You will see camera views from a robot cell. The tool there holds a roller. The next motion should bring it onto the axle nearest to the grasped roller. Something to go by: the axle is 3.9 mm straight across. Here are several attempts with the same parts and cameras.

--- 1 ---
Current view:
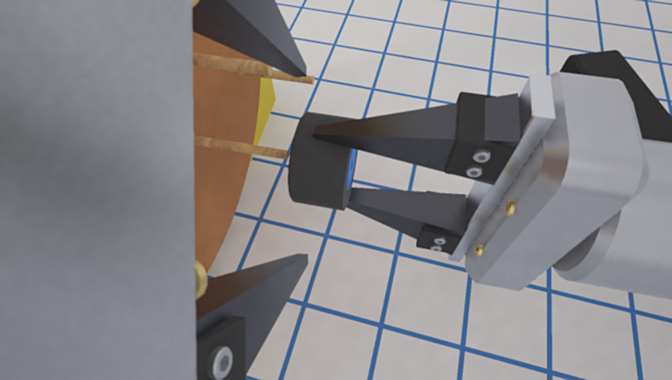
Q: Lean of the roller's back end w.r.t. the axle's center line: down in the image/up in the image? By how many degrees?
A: 0°
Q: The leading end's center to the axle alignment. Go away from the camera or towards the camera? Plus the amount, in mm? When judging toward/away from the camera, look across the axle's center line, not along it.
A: 0.0 mm
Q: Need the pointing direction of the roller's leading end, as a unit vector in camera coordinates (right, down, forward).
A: [-0.98, -0.17, 0.12]

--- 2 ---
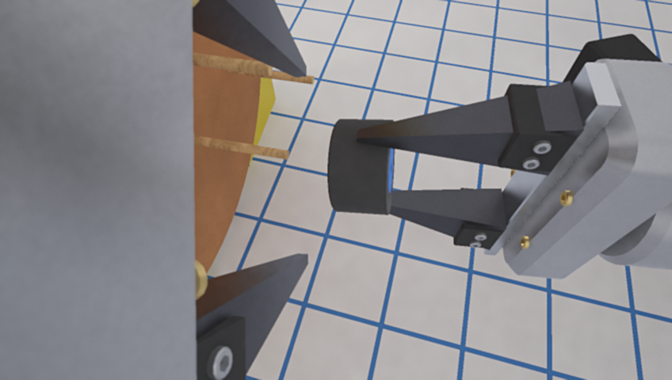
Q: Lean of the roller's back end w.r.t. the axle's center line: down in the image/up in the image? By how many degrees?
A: up, 7°
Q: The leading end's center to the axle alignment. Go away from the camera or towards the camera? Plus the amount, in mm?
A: away, 0.7 mm
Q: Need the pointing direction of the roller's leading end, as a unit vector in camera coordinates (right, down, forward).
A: [-0.98, -0.05, 0.21]

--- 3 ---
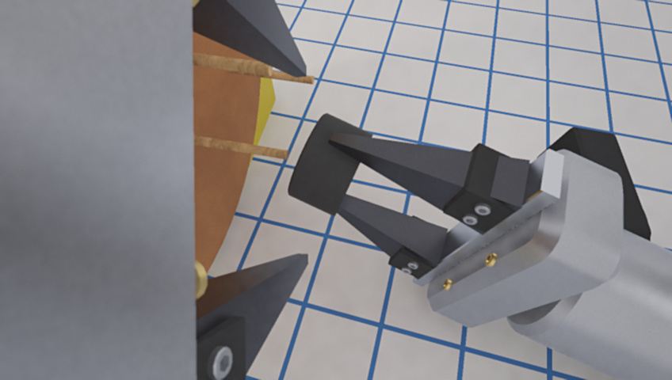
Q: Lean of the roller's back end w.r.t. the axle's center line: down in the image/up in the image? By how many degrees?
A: down, 16°
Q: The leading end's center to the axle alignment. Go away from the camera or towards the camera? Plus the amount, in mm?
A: towards, 1.6 mm
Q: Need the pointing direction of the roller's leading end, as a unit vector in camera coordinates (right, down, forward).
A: [-0.91, -0.42, 0.02]

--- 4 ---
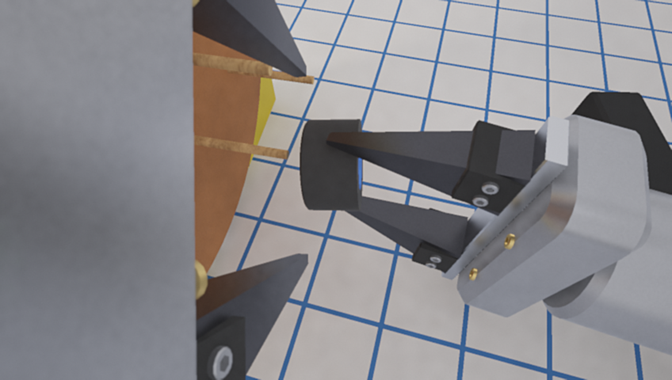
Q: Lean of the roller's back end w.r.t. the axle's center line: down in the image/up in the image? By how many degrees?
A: up, 9°
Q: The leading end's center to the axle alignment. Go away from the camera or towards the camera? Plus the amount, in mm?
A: towards, 2.3 mm
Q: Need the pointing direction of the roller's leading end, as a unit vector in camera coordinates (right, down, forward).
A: [-0.99, -0.01, 0.12]

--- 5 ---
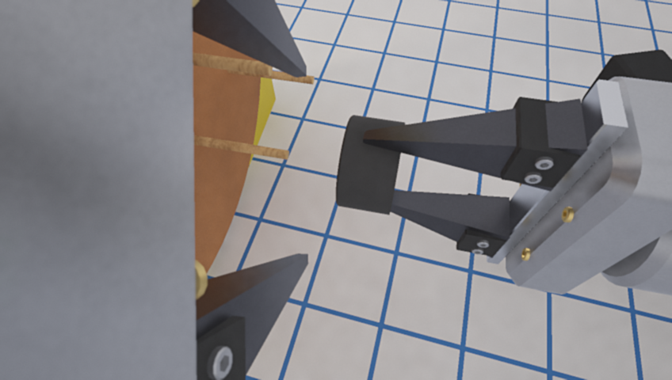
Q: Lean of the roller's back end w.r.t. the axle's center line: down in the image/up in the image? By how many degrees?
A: 0°
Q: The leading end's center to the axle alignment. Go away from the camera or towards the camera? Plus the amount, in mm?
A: towards, 0.8 mm
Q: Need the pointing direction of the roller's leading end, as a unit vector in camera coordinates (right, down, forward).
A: [-0.98, -0.17, 0.12]
